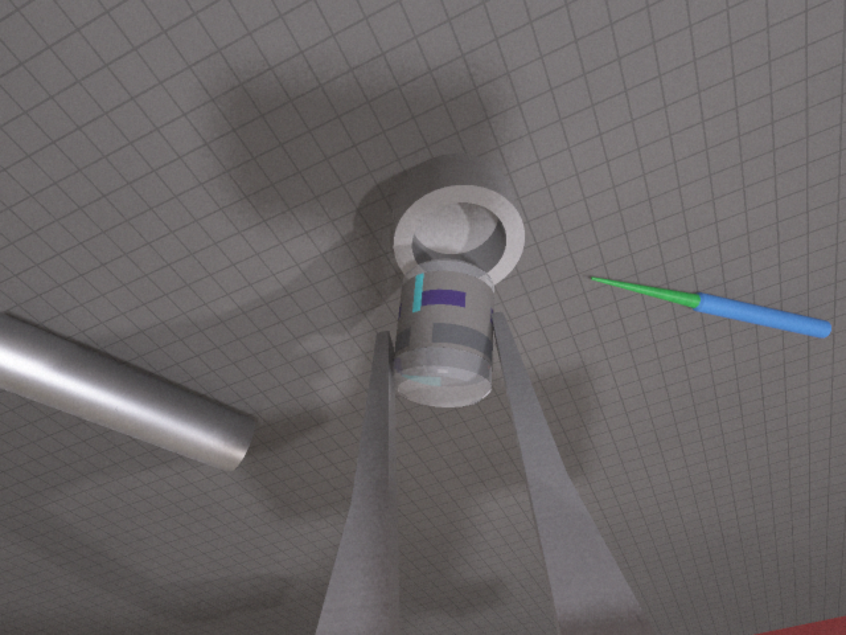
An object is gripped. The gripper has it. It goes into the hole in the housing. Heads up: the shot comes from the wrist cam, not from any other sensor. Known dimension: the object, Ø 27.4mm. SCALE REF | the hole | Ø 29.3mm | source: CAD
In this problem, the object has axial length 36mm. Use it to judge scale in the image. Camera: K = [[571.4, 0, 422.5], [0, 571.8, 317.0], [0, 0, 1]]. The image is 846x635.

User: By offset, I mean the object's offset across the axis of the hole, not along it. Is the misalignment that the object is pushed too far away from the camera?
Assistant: Yes

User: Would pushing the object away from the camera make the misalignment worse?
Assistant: Yes

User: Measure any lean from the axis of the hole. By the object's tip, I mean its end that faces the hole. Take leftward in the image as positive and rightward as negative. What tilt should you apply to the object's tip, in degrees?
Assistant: 11°

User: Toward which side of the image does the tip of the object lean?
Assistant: Right

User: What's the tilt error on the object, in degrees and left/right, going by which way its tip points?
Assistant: 11° right

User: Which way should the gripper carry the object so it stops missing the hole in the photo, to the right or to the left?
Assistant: It should carry it to the right.

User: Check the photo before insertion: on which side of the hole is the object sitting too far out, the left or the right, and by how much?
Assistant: The left, 5 mm

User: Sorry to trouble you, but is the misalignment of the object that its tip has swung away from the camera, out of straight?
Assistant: No

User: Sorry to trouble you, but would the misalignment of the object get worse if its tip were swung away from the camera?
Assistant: No

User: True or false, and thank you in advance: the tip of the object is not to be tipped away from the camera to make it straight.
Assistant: False
